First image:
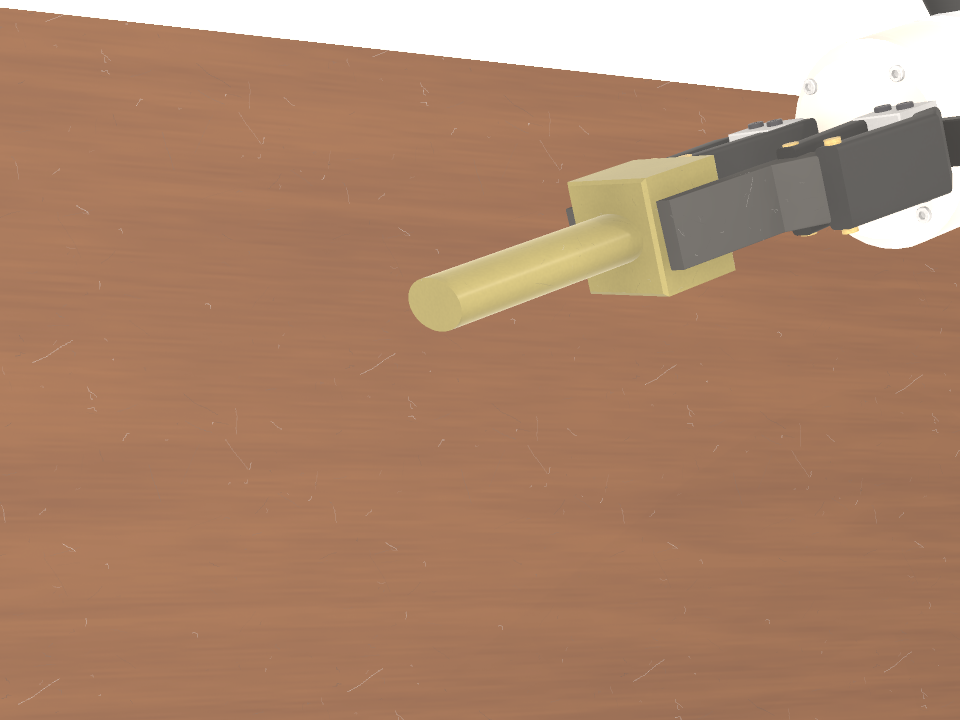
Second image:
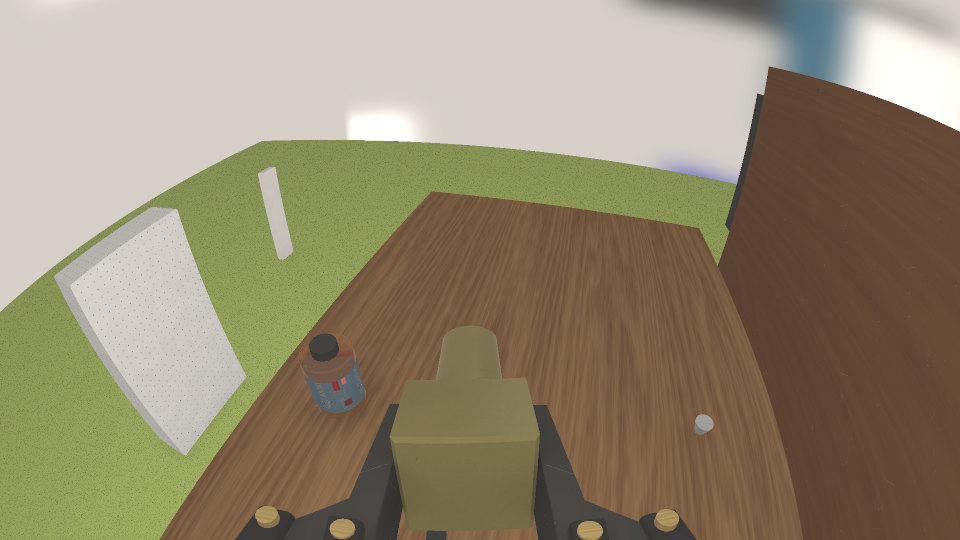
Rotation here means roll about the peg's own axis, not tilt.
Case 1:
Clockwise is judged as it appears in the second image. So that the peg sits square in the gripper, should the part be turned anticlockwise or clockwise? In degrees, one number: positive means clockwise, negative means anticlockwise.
2
